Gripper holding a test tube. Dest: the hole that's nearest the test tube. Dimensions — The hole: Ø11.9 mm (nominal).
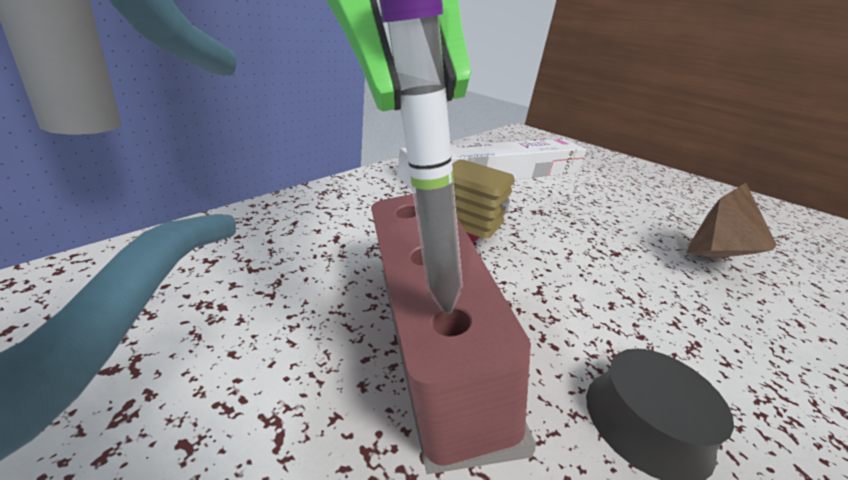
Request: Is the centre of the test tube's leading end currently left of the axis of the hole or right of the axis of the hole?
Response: Left
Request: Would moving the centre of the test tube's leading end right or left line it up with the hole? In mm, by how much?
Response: Right, 0.8 mm
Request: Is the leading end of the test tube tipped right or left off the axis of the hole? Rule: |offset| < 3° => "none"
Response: none
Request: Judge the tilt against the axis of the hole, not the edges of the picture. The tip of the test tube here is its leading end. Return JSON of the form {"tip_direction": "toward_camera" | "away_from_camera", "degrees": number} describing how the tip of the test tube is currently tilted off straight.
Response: {"tip_direction": "toward_camera", "degrees": 3}
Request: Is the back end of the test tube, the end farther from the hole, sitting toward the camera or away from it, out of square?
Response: Away from it
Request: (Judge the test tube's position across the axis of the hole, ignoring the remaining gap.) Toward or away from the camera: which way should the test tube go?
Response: Toward the camera
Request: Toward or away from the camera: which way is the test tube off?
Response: Away from the camera
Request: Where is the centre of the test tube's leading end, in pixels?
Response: x=447, y=311
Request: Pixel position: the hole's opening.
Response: x=451, y=320
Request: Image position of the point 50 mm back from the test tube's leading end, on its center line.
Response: x=429, y=157
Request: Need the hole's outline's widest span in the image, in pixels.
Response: 38 px
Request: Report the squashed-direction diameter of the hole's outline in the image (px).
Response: 28 px
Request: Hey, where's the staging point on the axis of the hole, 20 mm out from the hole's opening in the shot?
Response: x=446, y=270
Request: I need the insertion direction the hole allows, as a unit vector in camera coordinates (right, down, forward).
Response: [0.11, 0.82, 0.56]
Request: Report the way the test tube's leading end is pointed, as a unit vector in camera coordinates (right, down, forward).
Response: [0.12, 0.85, 0.51]
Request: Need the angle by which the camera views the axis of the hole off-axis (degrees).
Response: 44°
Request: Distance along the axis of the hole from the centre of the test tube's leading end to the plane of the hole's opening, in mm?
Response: 2.1 mm
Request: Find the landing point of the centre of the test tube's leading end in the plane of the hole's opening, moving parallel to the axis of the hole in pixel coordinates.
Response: x=448, y=316
